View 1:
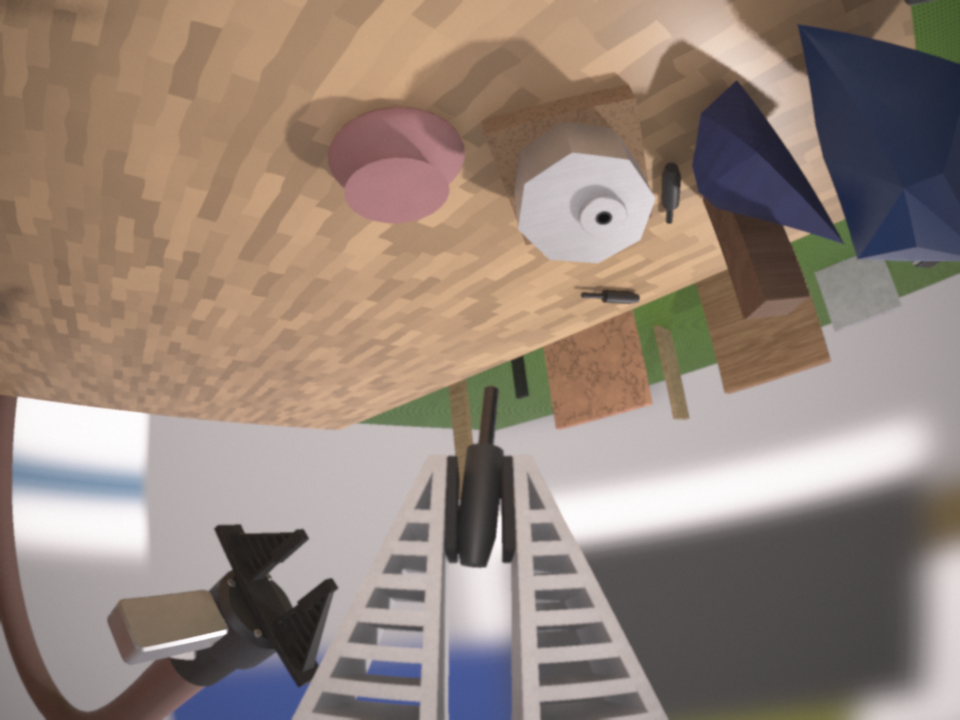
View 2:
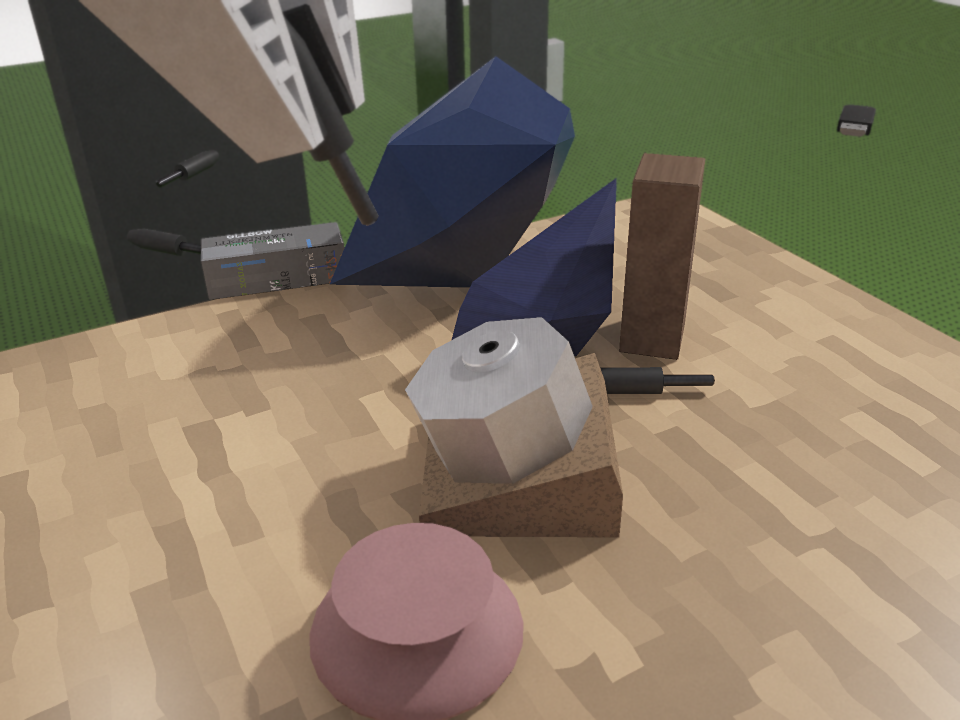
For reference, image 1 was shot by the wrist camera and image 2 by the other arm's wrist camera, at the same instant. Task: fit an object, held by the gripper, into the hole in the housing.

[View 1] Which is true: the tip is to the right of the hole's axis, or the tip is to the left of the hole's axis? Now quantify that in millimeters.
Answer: 40.5 mm left
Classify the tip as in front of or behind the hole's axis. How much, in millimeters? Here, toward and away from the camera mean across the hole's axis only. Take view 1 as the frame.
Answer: 0.6 mm behind
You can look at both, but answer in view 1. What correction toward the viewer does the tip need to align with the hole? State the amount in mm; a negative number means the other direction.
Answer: 0.6
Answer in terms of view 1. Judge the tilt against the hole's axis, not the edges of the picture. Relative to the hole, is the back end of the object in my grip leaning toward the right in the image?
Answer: No
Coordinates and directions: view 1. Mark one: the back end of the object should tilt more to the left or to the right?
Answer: right
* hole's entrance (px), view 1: (603, 218)
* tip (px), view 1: (491, 388)
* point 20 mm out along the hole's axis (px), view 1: (615, 256)
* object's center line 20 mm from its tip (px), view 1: (484, 458)
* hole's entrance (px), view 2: (488, 347)
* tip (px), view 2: (371, 221)
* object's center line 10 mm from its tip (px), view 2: (350, 182)
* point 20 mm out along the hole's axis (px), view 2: (464, 289)
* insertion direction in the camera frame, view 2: [0.35, 0.79, 0.50]
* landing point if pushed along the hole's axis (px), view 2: (472, 437)
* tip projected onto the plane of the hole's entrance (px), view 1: (488, 237)
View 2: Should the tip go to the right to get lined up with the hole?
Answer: yes
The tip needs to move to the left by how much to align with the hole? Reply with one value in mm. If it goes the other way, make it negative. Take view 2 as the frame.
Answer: -13.8
